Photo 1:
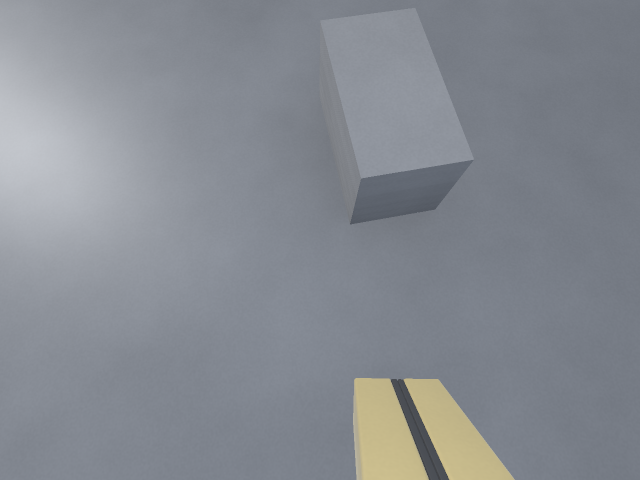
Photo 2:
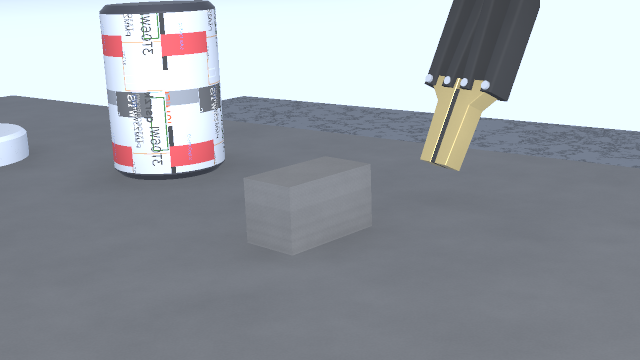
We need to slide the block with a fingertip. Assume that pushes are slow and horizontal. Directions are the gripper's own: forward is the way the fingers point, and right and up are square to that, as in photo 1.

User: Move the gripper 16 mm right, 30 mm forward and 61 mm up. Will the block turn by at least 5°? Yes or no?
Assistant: Yes

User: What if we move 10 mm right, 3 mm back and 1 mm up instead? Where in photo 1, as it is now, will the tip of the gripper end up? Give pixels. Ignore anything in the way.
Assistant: [442, 404]

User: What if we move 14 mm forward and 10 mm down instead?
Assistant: [383, 403]

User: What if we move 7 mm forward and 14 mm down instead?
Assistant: [387, 435]
